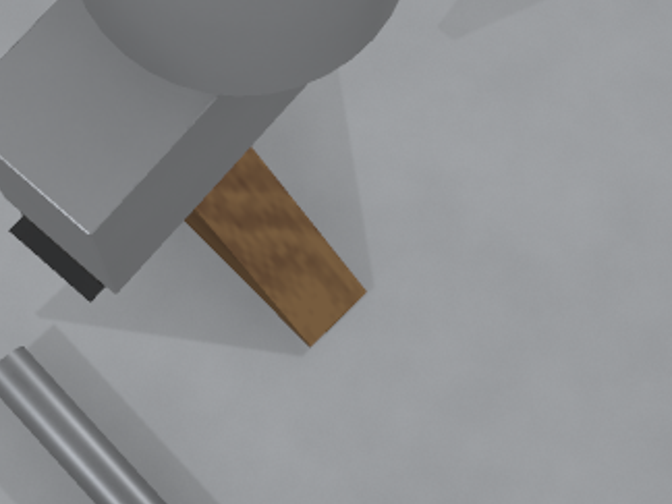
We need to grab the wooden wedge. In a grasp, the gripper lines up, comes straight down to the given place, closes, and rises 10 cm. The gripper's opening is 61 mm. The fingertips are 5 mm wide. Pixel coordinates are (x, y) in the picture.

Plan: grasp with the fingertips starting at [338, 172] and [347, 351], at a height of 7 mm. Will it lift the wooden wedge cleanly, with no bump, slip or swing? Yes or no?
No
